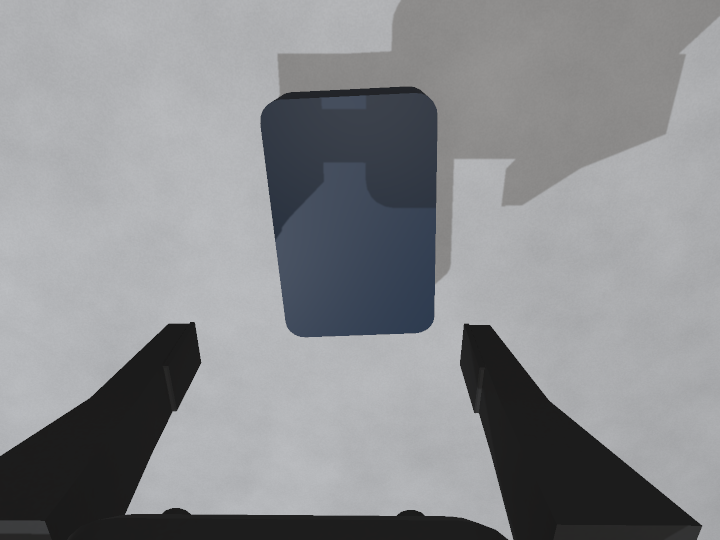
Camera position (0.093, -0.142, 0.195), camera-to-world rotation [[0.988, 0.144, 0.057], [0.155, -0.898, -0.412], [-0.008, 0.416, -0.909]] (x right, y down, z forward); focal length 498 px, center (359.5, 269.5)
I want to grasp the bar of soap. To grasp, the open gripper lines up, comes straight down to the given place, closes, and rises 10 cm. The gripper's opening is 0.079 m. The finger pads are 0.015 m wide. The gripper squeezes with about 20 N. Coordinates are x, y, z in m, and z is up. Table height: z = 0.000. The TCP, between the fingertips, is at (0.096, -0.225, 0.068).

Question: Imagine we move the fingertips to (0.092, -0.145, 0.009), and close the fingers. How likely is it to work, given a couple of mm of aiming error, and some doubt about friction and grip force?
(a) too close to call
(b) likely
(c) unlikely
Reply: c

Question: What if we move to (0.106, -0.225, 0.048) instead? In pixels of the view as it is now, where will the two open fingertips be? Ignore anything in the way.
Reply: (247, 314) and (481, 315)

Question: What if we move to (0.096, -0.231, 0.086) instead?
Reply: (178, 396) and (468, 398)

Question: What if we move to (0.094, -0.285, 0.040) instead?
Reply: (210, 428) and (407, 429)

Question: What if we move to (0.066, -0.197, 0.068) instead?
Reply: (90, 244) and (378, 245)

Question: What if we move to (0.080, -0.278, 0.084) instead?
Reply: (127, 506) and (379, 508)

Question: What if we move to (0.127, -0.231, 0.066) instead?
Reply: (301, 368) and (553, 369)

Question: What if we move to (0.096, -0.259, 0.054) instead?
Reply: (208, 400) and (431, 402)

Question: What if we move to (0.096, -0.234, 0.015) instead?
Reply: (237, 290) and (432, 290)
